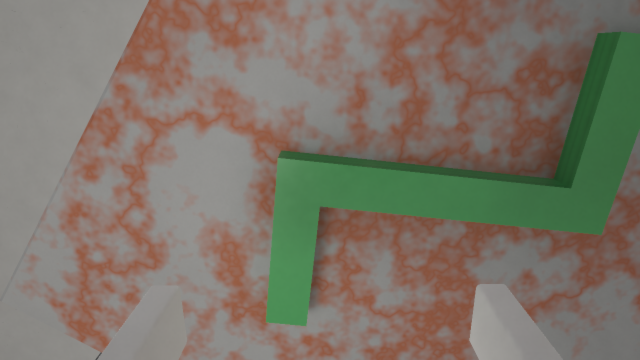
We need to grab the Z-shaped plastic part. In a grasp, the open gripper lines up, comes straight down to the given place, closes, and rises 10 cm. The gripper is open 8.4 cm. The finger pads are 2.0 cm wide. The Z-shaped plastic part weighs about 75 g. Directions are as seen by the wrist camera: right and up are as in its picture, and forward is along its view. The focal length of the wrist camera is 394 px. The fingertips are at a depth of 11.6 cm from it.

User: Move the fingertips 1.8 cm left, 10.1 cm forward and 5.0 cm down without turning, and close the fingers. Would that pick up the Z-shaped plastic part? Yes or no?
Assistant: No

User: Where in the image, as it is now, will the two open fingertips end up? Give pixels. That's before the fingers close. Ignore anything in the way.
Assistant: [215, 341] and [368, 341]

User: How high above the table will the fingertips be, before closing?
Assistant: 0.3 cm

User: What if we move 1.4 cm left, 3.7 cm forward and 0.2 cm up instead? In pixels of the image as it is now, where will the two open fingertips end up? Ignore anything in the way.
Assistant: [182, 273] and [397, 272]

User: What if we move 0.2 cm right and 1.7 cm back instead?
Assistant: [170, 335] and [505, 334]
